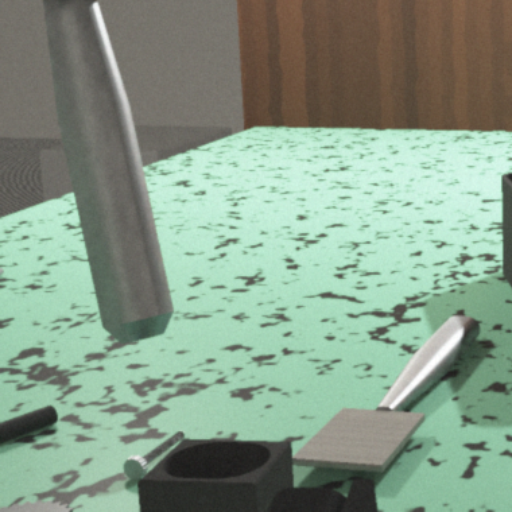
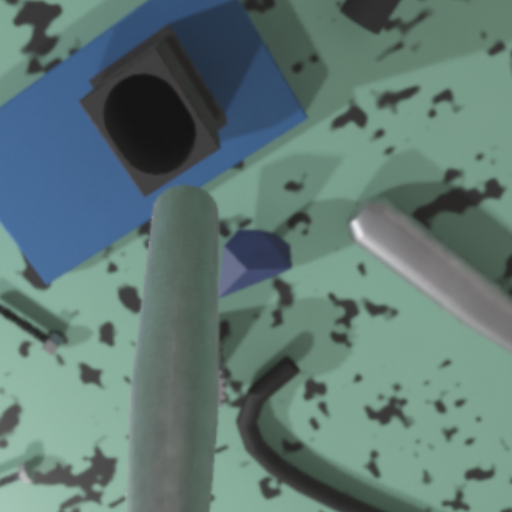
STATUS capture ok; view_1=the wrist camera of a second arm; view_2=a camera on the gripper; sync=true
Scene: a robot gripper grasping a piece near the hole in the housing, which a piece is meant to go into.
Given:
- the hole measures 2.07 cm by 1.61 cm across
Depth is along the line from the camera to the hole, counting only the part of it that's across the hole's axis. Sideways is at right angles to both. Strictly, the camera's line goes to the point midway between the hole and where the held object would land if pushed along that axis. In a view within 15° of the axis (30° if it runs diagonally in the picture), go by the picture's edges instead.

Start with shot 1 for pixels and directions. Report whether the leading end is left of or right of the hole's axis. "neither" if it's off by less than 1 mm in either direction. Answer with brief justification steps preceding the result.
Leading end at (142, 338), hole at (217, 459)
Gap along the axis ≈ 25.7 mm
Pushed straight in, it lands at (152, 458)
Its miss has a component of 65.6 px left
Scale that way ≈ 5.42 px/mm
Offset = 65.6 / 5.42 = 12.1 mm
So: Left
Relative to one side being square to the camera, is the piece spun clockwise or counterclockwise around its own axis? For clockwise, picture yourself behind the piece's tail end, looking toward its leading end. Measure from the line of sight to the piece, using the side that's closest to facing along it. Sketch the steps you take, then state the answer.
Across its leading end, its midline runs from (126, 342) to (158, 334)
Square to the camera, that would run from (124, 343) to (160, 334)
So it's rolled about 27° counterclockwise
So: Counterclockwise
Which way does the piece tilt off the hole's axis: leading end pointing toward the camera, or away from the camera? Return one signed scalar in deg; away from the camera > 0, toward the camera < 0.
-16
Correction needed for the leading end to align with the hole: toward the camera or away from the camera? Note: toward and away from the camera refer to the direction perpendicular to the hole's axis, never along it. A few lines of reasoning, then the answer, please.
Leading end at (142, 338), hole at (217, 459)
Gap along the axis ≈ 25.7 mm
Pushed straight in, it lands at (152, 458)
Its miss has a component of 12.1 px away from the camera
Scale that way ≈ 2.09 px/mm
Offset = 12.1 / 2.09 = 5.8 mm
So: Toward
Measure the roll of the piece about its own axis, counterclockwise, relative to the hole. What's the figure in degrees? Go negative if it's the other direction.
-33
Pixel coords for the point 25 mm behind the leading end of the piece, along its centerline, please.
(116, 216)
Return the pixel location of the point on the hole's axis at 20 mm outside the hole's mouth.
(211, 366)
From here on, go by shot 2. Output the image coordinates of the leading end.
(186, 212)
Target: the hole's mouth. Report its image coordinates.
(149, 125)
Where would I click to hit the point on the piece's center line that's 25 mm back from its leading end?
(180, 303)
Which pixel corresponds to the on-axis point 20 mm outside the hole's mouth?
(143, 143)
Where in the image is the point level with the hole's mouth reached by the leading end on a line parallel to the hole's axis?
(188, 179)
